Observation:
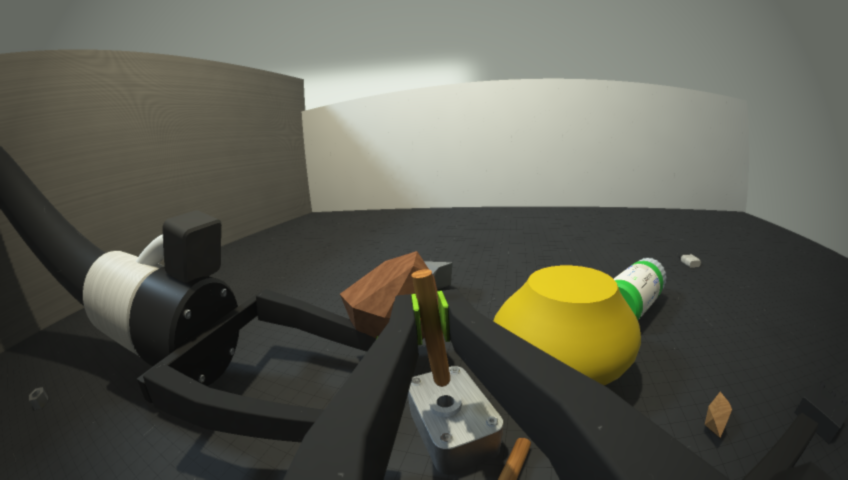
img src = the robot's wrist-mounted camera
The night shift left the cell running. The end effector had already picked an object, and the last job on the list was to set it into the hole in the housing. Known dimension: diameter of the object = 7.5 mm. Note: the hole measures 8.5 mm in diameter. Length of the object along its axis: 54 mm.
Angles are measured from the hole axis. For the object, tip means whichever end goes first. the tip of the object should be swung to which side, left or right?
left
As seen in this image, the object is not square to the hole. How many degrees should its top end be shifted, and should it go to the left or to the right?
6 degrees, to the right
